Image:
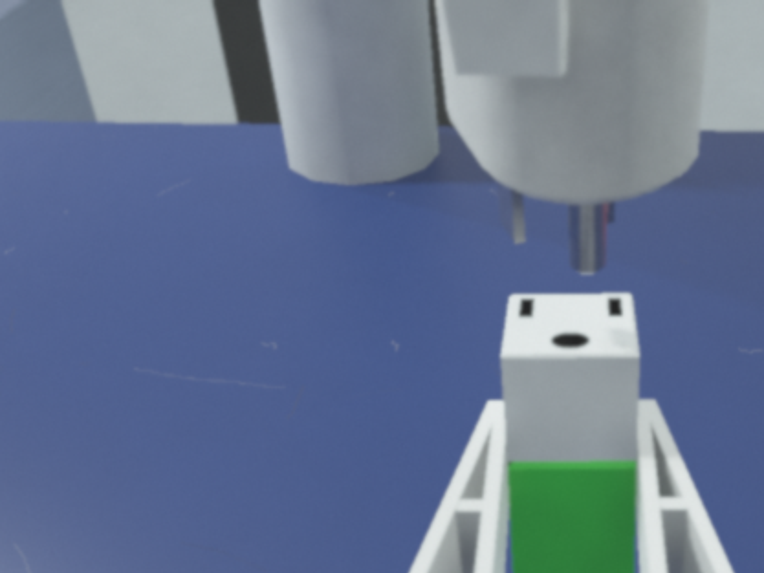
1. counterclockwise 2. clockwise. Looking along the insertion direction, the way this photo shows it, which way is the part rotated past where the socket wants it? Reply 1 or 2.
1
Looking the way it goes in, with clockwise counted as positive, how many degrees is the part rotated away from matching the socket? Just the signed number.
-21
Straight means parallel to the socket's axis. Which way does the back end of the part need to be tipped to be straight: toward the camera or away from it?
The back end needs to be tipped away from the camera.
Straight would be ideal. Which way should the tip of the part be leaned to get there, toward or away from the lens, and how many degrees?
Toward the lens, 12°
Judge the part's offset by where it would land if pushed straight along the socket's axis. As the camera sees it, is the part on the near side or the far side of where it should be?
the near side
